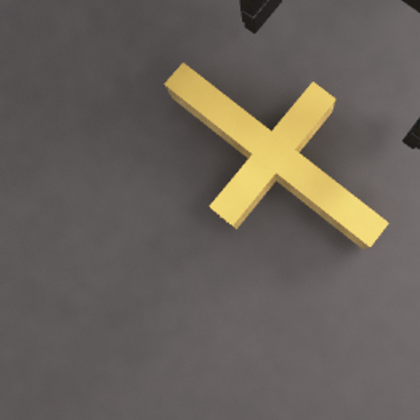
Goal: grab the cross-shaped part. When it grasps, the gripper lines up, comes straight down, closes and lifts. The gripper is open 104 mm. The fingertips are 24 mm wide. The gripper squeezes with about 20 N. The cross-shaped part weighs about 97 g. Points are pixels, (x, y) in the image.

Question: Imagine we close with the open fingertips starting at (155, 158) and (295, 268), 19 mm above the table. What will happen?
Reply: It's held firmly, and lifts cleanly.
